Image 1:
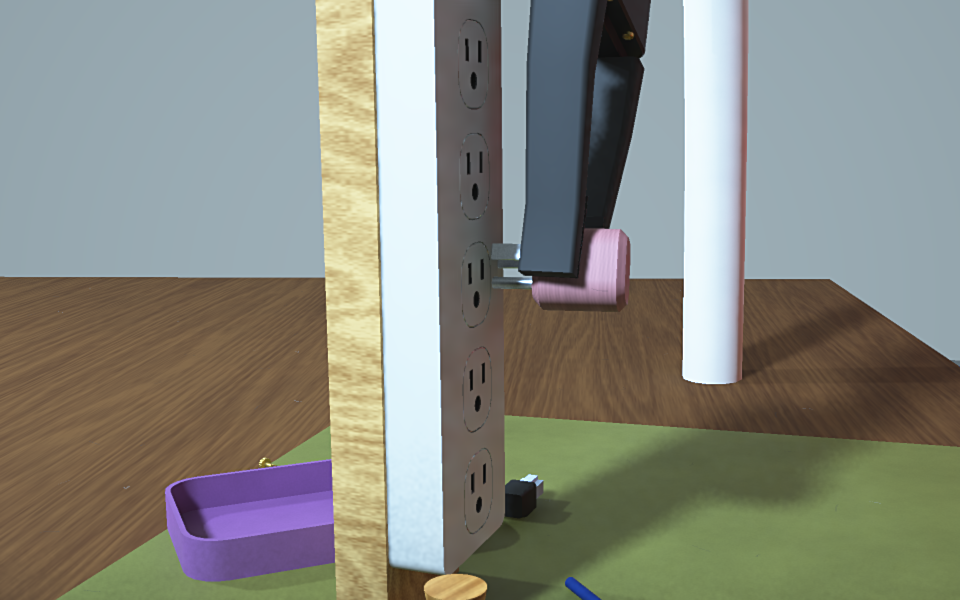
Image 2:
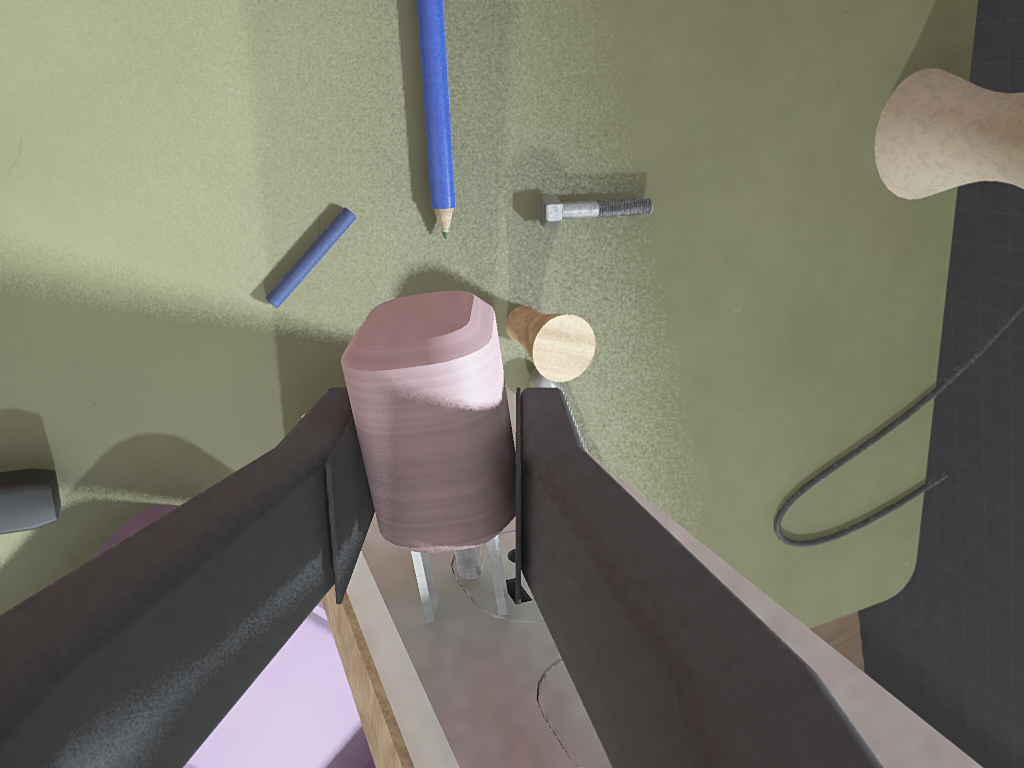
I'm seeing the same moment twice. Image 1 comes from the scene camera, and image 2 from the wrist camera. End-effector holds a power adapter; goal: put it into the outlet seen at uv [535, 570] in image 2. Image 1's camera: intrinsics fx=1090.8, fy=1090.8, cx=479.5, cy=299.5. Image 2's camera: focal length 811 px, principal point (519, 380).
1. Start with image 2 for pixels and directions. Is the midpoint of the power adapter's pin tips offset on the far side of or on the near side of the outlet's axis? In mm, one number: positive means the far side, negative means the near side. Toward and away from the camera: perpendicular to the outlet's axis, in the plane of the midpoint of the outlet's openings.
-9.7
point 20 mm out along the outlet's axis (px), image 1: (525, 286)
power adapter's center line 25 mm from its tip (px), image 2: (447, 471)
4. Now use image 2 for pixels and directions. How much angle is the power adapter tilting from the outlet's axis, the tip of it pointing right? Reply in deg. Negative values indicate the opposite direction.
+8
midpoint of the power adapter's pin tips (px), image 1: (493, 268)
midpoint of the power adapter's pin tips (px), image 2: (469, 592)
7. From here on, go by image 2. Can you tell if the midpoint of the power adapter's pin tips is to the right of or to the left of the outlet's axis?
left
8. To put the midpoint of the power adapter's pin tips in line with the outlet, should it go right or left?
right
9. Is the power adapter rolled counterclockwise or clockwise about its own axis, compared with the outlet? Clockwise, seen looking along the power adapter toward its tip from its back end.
clockwise
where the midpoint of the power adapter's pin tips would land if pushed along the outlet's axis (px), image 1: (490, 268)
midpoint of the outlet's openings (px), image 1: (476, 284)
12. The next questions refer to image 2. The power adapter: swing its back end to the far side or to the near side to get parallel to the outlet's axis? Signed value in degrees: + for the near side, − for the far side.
-3
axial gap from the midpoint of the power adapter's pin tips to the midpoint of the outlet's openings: 1.5 mm
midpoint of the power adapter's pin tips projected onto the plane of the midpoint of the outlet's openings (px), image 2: (469, 599)
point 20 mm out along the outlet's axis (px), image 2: (536, 476)
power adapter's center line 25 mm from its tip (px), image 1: (555, 269)
